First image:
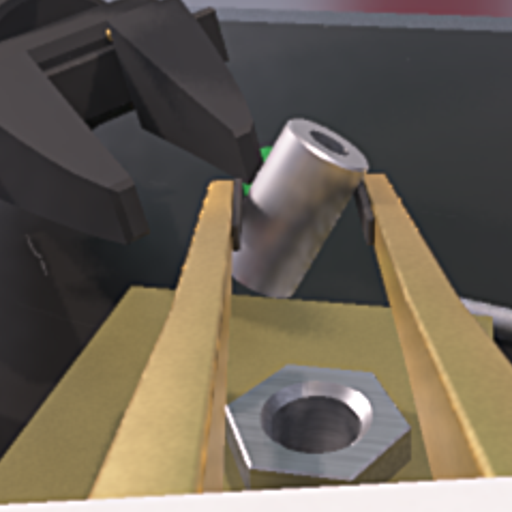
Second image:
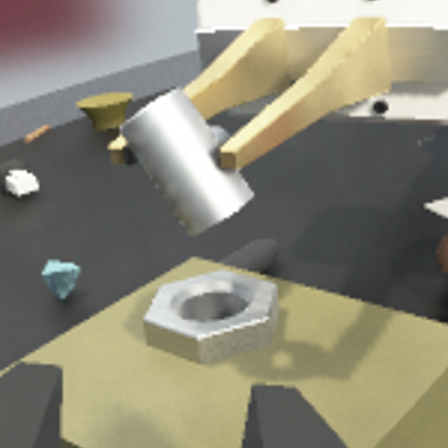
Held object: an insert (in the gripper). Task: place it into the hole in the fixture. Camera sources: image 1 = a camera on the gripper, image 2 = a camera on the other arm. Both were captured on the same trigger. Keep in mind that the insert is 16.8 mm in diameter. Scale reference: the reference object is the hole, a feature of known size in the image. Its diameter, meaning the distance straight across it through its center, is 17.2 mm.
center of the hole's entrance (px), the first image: [315, 415]
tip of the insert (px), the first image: [255, 268]
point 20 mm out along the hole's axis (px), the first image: [313, 320]
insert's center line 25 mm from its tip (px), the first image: [320, 158]
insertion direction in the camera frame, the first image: [0.03, 0.96, 0.27]
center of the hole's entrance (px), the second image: [211, 300]
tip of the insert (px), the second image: [222, 215]
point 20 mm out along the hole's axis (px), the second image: [201, 226]
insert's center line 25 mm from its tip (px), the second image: [158, 120]
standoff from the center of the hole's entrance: 26.8 mm
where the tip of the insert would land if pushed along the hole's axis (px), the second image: [234, 321]
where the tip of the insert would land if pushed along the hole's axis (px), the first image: [261, 392]
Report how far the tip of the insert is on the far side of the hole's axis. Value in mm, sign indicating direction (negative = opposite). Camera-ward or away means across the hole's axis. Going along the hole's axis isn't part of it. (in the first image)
7.8
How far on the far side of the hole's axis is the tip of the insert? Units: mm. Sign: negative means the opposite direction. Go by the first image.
7.8
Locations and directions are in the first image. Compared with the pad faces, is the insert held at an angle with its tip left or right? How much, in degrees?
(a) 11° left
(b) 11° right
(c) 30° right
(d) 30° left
d
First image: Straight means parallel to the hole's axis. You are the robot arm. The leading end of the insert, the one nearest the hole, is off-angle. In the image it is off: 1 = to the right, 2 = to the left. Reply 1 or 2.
2
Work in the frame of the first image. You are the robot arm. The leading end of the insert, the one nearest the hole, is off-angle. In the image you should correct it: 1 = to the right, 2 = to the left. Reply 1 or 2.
1
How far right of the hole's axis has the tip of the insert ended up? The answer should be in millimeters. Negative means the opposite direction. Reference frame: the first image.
-10.2
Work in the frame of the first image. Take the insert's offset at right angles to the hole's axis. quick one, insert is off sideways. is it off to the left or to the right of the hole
to the left
